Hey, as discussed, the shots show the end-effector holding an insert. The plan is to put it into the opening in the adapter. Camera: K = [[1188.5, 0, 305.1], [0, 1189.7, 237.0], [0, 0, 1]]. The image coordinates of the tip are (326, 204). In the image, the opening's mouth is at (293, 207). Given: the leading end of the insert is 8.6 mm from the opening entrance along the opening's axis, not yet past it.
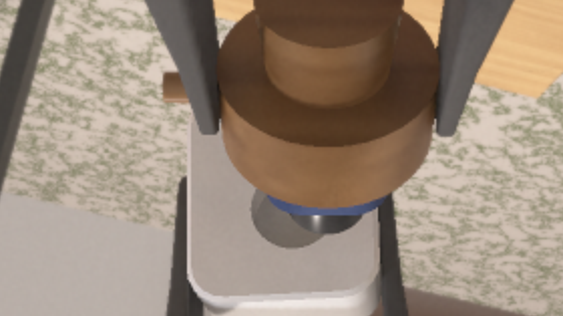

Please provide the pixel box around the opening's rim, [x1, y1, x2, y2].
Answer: [251, 167, 336, 248]
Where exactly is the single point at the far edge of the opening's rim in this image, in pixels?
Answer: (283, 168)
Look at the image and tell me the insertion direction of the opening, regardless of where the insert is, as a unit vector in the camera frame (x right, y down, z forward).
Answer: [0.08, 0.30, 0.95]
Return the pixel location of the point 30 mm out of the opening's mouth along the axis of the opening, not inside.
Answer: (270, 127)
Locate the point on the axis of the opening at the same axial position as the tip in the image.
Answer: (287, 187)
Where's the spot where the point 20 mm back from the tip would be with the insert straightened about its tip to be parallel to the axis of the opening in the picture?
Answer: (315, 151)
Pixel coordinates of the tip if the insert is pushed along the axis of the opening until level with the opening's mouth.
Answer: (330, 223)
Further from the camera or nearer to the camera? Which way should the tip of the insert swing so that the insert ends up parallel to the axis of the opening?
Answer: Further
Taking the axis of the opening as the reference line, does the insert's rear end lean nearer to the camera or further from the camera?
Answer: Further
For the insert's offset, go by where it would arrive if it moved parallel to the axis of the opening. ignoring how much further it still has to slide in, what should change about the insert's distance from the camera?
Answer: make it farther
